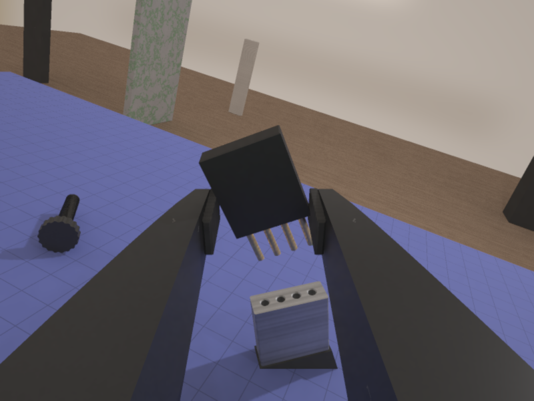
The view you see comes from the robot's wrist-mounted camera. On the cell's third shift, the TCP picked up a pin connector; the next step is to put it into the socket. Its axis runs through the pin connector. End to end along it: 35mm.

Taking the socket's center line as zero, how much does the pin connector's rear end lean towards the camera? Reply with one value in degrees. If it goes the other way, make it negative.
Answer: 1
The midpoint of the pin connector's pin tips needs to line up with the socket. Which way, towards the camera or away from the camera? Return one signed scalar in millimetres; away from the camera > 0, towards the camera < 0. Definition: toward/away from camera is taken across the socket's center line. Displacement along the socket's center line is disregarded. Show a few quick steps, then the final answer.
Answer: Leading end at (285, 251), socket at (288, 297)
Gap along the axis ≈ 18.4 mm
Pushed straight in, it lands at (289, 299)
Its miss has a component of 2.8 px towards the camera
Scale that way ≈ 2.27 px/mm
Offset = 2.8 / 2.27 = 1.2 mm
Final answer: 1.2
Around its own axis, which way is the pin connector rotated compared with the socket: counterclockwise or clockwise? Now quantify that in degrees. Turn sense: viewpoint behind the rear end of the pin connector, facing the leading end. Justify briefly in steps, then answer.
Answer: Across its leading end, its midline runs from (258, 259) to (314, 242)
Matched to the socket, that would run from (258, 263) to (312, 239)
So it's rolled about 12° clockwise
Final answer: clockwise, 12°
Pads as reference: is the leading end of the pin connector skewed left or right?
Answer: right
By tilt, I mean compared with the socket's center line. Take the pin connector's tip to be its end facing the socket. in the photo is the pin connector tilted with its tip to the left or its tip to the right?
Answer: right
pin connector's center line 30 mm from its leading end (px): (246, 161)
